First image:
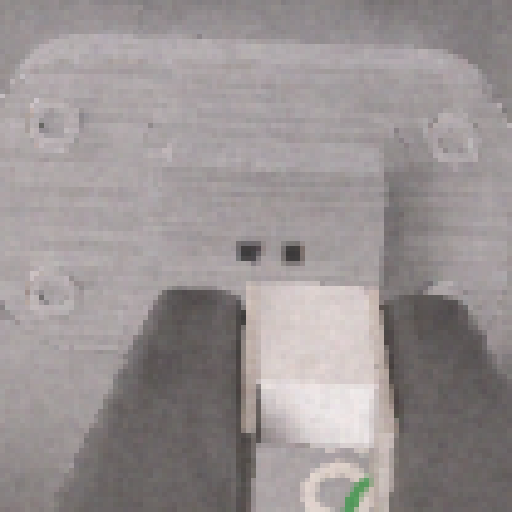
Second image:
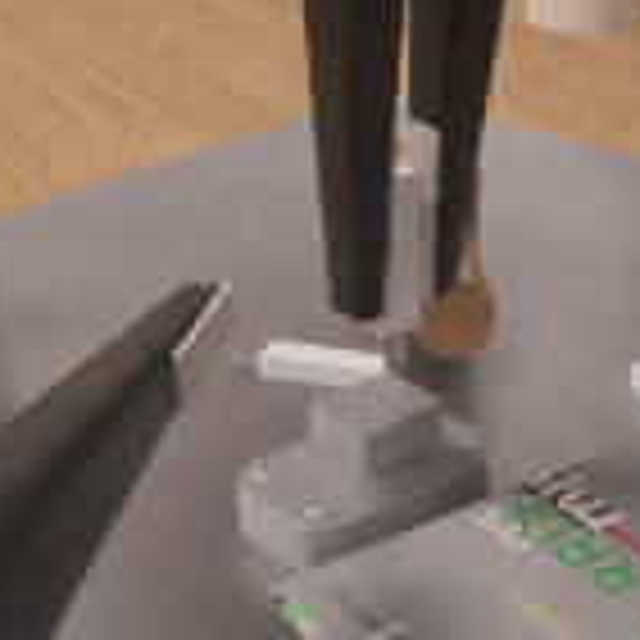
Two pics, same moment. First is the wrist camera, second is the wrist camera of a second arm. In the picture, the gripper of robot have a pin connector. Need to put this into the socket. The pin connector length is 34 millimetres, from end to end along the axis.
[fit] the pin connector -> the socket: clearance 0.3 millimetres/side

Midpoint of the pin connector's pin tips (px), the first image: [308, 288]
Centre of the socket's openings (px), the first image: [271, 254]
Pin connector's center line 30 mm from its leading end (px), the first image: [315, 398]
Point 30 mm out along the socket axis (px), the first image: [270, 380]
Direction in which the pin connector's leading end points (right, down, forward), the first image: [-0.01, -0.32, 0.95]
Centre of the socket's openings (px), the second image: [377, 401]
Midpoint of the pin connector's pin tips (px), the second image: [395, 367]
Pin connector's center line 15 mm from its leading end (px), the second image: [393, 283]
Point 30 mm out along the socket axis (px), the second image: [381, 235]
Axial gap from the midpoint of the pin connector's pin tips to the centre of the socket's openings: 5.9 mm
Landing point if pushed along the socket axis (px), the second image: [394, 398]
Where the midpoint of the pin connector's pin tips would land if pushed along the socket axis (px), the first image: [307, 266]

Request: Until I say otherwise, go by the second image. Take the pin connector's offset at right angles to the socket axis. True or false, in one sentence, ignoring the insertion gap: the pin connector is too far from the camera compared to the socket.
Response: True, it is too far from the camera.

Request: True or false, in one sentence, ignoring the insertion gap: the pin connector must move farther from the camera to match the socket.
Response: False, it must not move farther from the camera.

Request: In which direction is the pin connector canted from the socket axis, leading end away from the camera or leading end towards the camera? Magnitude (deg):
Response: Towards, 3°

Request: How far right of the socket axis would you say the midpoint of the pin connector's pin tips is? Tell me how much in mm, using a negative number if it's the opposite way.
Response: 2.8

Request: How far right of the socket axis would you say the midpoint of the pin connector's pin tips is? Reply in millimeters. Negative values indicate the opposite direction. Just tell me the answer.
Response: 2.8

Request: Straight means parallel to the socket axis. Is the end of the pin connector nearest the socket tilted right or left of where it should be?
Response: right

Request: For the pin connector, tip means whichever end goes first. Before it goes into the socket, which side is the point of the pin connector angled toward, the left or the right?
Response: It's angled toward the right.

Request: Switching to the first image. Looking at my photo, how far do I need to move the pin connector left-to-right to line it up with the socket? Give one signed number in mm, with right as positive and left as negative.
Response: -2.9 mm

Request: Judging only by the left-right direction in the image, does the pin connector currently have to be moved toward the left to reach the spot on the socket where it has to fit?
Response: Yes
